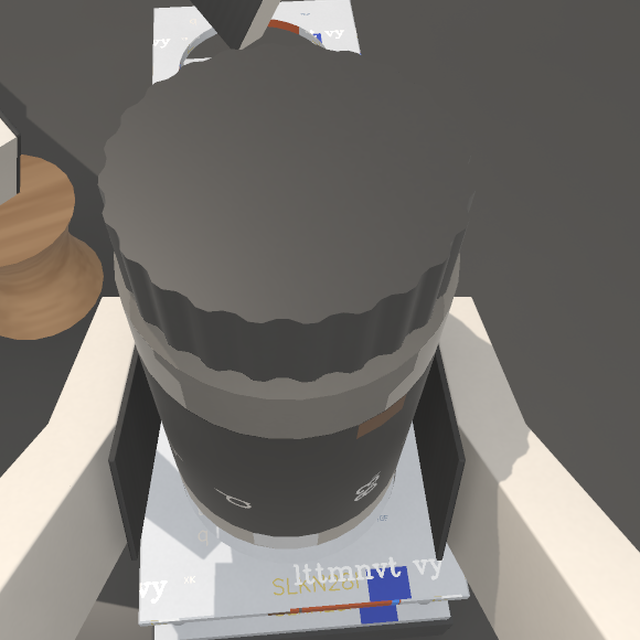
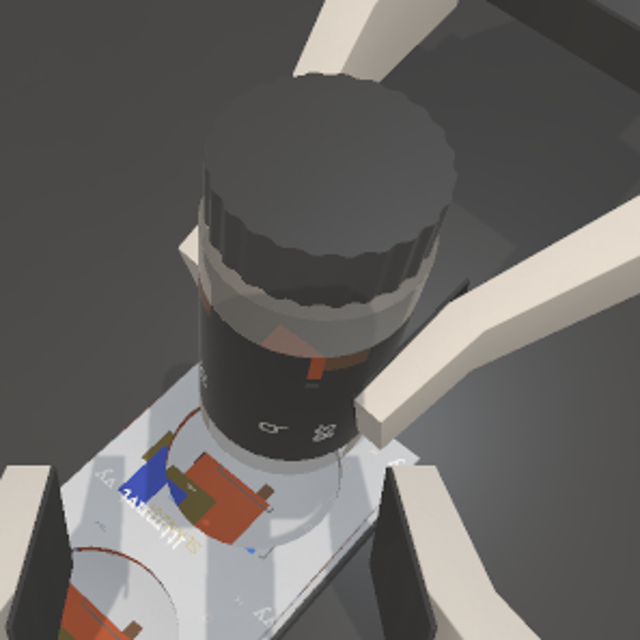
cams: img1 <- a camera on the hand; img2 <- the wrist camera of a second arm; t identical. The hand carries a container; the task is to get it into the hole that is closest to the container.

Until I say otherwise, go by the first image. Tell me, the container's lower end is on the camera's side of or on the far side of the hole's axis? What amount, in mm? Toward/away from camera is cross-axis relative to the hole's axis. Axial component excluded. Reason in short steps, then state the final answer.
The first image: lower end at (286, 440), hole at (288, 452)
The second image: lower end at (283, 401), hole at (253, 465)
Let g be the gap along the axis, d the offset away from the first image's camera, and s the offset to the right in the first image
s ≈ -0.3 mm
In the first image it looks 2.3 mm out along the axis: 0.37 g + 0.93 d = 2.3
In the second image it looks 16.9 mm out along the axis: 0.44 g - 0.7 d + 0.56 s = 16.9
Solving: g = 26.2 mm, d = -7.9 mm
=> camera's side, 7.9 mm

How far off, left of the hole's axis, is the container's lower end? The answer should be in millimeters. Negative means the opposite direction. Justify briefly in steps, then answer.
Lower end at (286, 440), hole at (288, 452)
Gap along the axis ≈ 26.3 mm
Pushed straight in, it lands at (286, 486)
Its miss has a component of 1.4 px left
Scale that way ≈ 4.43 px/mm
Offset = 1.4 / 4.43 = 0.3 mm
=> +0.3
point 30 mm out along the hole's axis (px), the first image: (288, 394)
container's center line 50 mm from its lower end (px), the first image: (286, 298)
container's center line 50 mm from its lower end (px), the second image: (309, 268)
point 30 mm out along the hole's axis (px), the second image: (261, 412)
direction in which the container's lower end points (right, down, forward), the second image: [-0.02, 0.42, 0.91]
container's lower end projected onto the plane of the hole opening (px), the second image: (274, 449)
